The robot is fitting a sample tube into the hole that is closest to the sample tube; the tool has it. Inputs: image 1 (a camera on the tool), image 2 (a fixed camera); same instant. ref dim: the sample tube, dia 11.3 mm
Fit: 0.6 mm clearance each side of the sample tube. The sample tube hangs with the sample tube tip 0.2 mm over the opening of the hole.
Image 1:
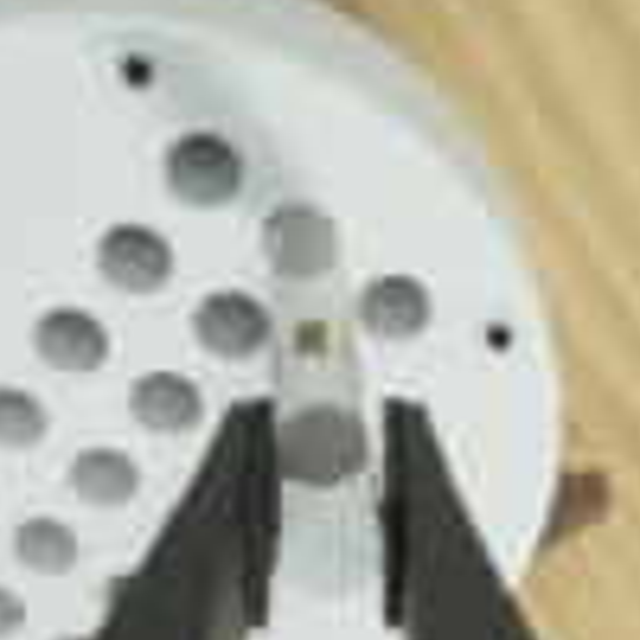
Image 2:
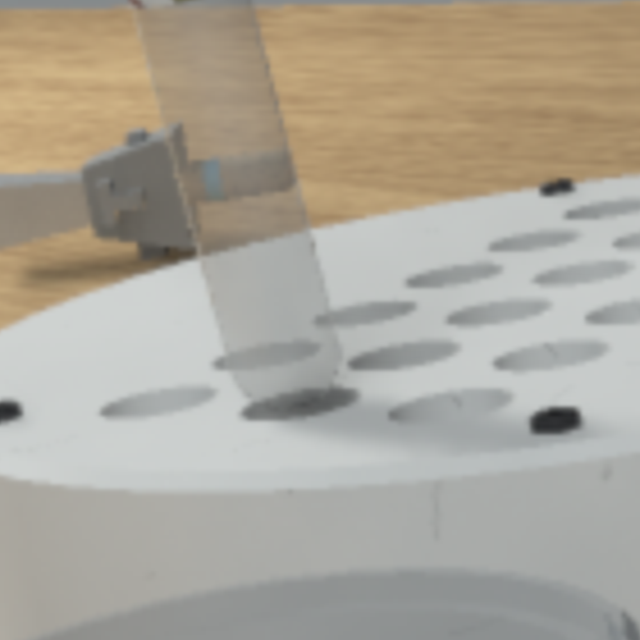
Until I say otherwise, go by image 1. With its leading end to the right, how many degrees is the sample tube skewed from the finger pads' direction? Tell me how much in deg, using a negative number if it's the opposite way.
-4.4
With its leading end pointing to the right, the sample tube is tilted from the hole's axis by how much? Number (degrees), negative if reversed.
-4.4
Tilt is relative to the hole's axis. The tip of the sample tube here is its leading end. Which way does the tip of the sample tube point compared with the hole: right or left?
Left
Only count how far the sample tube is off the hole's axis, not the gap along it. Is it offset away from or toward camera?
Toward
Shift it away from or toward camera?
Away
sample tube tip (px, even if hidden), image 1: [302, 230]
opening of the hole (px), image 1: [301, 242]
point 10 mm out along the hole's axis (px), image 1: [298, 269]
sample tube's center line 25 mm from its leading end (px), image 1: [309, 302]
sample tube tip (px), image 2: [297, 406]
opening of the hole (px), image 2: [300, 403]
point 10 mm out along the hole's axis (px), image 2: [283, 307]
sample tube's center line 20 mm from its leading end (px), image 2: [247, 214]
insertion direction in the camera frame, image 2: [0.13, 0.95, 0.28]
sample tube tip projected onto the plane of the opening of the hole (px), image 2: [298, 408]
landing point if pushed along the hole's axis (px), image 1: [302, 230]
